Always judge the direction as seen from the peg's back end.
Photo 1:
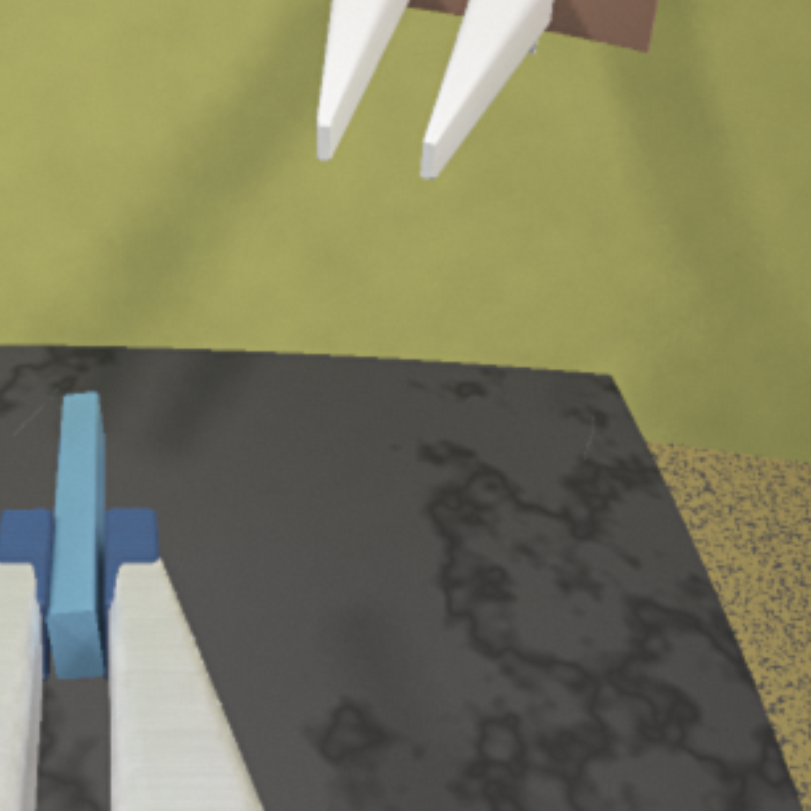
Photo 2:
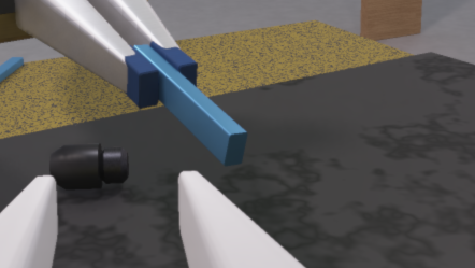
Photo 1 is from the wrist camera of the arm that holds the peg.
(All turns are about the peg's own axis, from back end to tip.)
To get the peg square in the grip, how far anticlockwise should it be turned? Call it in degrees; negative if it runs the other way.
-7
